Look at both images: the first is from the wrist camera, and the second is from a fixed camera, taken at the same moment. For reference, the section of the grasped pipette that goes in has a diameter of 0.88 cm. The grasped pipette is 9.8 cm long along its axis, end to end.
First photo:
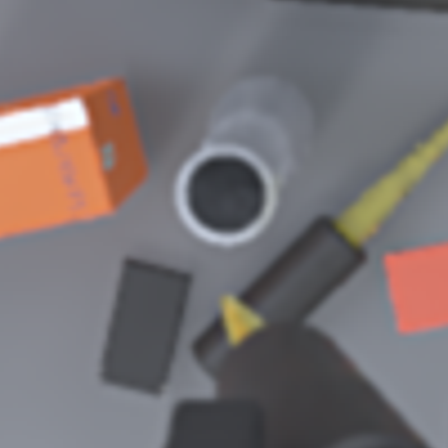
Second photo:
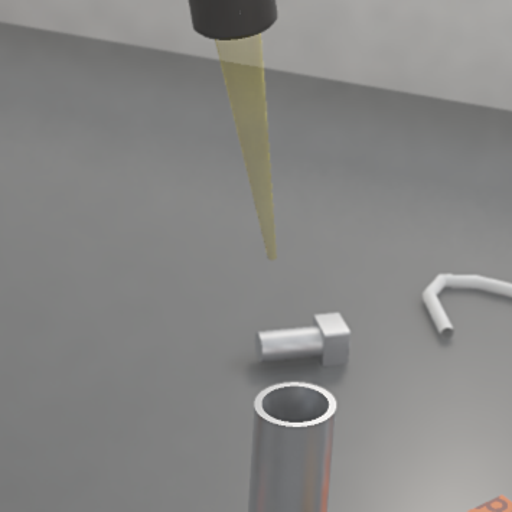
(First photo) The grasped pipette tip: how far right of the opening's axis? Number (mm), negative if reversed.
+2.3
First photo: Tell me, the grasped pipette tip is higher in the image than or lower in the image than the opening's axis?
Lower
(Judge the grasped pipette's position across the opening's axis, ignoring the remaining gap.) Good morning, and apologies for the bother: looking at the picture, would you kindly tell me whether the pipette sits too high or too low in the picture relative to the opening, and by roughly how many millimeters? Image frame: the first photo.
Too low, by 11.5 mm
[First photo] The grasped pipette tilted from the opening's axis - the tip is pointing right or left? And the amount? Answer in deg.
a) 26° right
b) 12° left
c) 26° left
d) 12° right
b
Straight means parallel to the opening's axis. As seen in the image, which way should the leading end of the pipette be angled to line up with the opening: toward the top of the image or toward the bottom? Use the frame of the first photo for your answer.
top
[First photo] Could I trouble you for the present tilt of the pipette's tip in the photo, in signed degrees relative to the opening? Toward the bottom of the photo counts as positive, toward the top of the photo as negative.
+2°
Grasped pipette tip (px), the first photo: (226, 300)
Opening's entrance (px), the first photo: (225, 194)
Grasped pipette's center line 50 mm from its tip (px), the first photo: (281, 383)
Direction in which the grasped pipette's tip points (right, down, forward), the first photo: [-0.22, -0.23, 0.95]
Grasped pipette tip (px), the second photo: (272, 257)
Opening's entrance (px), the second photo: (295, 403)
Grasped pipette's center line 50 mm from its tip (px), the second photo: (237, 31)
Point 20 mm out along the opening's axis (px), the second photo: (301, 315)
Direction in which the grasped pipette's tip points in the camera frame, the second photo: [0.06, 0.91, 0.41]
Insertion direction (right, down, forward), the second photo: [-0.11, 0.95, 0.28]
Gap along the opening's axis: 27.6 mm
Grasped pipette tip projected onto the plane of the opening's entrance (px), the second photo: (264, 378)
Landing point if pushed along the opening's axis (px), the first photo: (241, 262)
